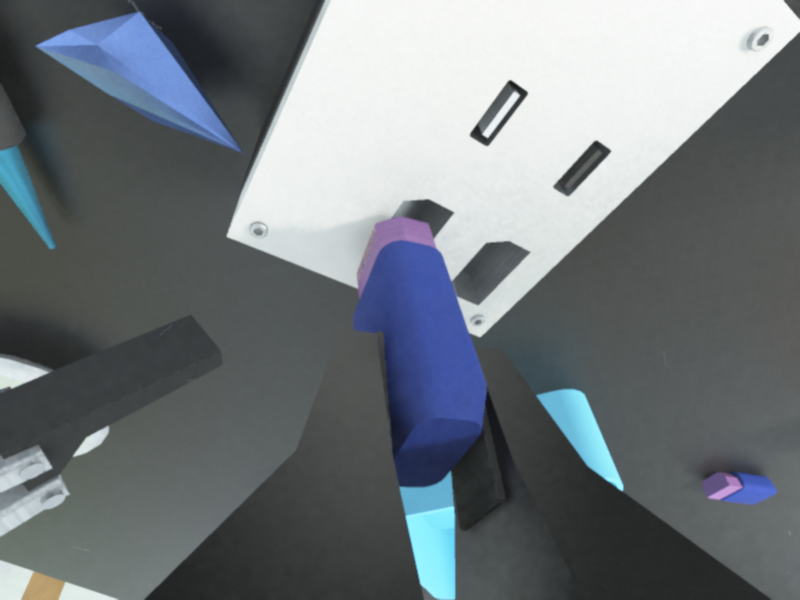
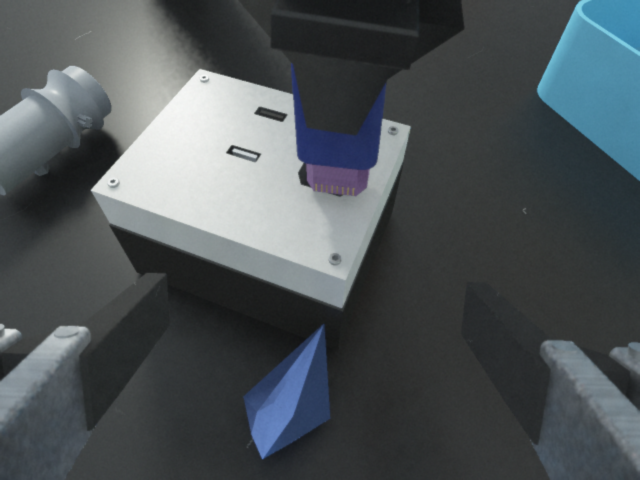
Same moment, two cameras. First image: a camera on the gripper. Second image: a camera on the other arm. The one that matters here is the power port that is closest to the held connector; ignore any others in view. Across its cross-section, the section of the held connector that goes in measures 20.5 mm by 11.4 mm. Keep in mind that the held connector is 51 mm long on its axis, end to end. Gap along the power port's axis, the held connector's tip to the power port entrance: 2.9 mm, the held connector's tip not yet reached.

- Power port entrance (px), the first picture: [408, 235]
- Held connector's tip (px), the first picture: [388, 253]
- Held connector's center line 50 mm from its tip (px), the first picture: [428, 447]
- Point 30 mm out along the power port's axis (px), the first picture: [421, 330]
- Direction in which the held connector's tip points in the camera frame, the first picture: [-0.14, -0.67, 0.73]
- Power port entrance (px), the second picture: [326, 178]
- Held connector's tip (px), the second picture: [337, 182]
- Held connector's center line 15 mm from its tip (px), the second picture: [338, 148]
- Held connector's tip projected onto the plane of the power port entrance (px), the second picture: [337, 187]
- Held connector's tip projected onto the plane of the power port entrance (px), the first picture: [388, 246]
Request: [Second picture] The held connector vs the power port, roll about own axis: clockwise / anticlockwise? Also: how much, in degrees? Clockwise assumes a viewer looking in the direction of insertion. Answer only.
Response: Anticlockwise, 11°
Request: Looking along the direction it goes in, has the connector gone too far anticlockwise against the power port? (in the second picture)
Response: Yes
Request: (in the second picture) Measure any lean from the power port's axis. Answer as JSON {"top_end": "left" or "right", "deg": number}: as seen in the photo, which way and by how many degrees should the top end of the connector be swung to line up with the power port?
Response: {"top_end": "right", "deg": 2}
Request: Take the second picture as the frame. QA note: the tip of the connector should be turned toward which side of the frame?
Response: Left
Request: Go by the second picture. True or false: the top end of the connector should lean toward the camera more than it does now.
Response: True
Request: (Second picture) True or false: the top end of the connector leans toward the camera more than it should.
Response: False
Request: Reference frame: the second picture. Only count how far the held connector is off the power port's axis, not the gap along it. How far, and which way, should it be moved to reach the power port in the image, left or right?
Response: 3.9 mm left
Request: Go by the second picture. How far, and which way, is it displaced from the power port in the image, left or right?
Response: 3.9 mm right
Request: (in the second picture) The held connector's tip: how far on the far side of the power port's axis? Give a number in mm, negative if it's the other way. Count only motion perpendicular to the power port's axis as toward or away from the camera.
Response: -3.9
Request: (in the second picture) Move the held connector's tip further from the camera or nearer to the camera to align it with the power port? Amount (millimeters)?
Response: Further, 3.9 mm
